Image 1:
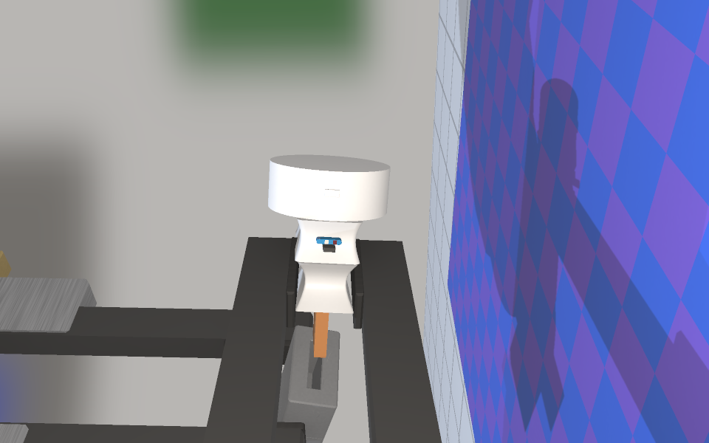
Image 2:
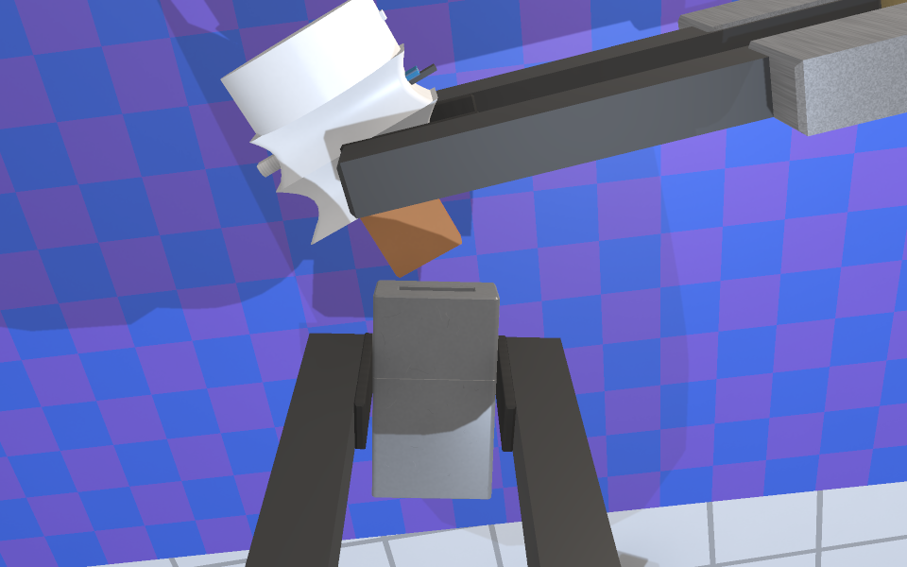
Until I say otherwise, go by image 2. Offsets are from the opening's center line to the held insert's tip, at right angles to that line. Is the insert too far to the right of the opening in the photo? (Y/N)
N

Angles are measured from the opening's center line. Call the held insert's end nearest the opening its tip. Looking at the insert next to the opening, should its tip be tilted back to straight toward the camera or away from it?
Its tip should be tilted back toward the camera.

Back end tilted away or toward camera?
toward

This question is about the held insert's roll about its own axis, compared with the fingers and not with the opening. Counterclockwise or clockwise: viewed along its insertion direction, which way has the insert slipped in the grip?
It has slipped counterclockwise in the grip.

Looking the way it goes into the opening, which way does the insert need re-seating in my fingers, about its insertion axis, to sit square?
Clockwise

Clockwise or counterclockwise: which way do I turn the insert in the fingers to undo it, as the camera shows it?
clockwise

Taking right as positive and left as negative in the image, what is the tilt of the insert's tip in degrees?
31°
